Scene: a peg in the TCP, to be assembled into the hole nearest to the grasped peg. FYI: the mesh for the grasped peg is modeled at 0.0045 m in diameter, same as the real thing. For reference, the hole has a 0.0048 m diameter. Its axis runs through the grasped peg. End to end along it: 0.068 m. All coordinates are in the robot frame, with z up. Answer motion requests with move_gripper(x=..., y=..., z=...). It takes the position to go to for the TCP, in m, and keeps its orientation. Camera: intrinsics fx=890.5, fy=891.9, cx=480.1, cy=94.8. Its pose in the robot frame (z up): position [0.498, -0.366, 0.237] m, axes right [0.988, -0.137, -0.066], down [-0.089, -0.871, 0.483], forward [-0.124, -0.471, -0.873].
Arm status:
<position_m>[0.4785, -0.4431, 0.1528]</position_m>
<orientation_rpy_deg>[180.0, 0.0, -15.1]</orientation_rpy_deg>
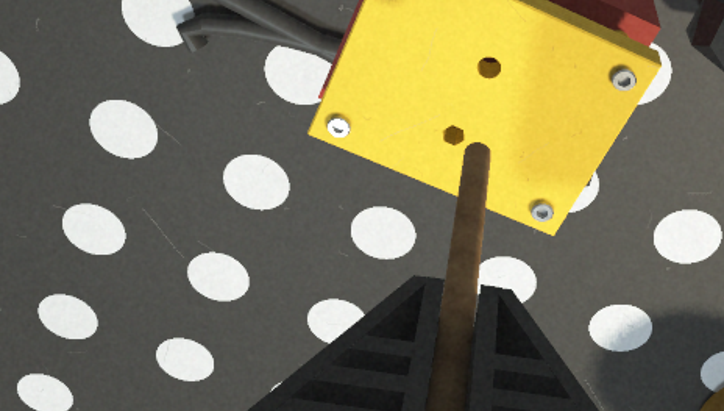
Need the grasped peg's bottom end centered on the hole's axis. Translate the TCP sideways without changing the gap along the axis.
move_gripper(x=0.4786, y=-0.4432, z=0.1528)
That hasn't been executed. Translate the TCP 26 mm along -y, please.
move_gripper(x=0.4785, y=-0.4691, z=0.1528)
